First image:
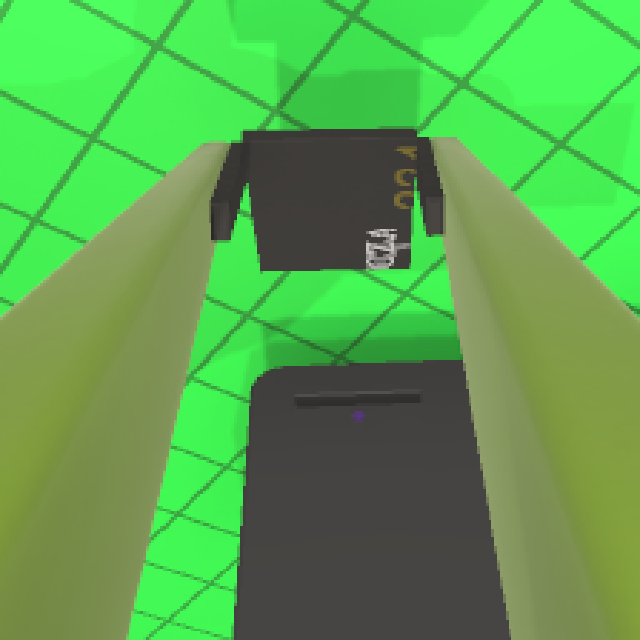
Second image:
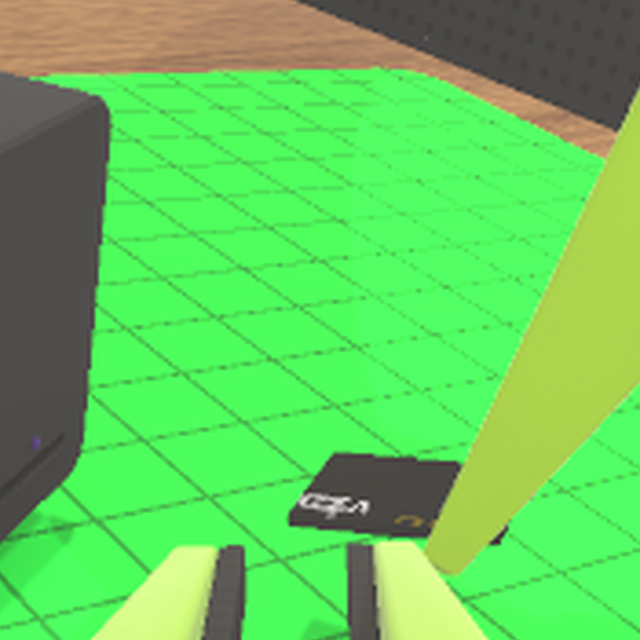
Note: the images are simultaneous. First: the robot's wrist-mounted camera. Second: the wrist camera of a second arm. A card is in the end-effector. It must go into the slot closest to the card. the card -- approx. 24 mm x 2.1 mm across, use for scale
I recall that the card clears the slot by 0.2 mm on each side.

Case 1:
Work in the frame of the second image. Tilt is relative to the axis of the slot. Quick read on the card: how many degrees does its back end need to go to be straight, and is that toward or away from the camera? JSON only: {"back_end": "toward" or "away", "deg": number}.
{"back_end": "away", "deg": 6}
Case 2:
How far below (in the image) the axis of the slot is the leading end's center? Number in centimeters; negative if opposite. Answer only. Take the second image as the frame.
-0.9
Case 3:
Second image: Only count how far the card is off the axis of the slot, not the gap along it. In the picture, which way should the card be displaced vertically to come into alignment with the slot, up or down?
Down
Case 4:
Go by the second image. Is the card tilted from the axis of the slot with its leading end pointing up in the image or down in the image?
down
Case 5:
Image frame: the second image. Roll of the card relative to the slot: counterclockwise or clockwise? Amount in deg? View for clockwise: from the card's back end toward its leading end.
clockwise, 1°
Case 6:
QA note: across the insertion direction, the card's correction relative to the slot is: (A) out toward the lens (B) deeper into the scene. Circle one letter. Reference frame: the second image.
B
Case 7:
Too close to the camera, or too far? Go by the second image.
Too close.
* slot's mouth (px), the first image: (358, 398)
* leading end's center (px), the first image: (335, 265)
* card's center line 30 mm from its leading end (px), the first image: (329, 143)
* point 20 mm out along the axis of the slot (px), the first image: (356, 328)
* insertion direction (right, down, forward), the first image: [0.01, 0.79, 0.61]
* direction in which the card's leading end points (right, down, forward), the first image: [0.00, 0.65, 0.76]
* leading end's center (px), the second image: (311, 487)
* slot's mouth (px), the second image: (32, 467)
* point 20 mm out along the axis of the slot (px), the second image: (149, 501)
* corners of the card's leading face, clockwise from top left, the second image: (333, 450), (333, 462), (287, 526), (286, 513)
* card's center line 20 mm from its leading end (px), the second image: (437, 498)
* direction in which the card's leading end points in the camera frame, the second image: [-0.96, -0.10, 0.25]
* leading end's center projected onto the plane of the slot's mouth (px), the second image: (44, 410)
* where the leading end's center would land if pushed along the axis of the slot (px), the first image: (343, 436)
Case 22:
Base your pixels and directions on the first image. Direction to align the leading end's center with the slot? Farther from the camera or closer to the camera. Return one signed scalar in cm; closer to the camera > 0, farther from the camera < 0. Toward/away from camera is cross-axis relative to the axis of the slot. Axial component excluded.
-0.9
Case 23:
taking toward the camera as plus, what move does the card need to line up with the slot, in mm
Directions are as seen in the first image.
-9 mm
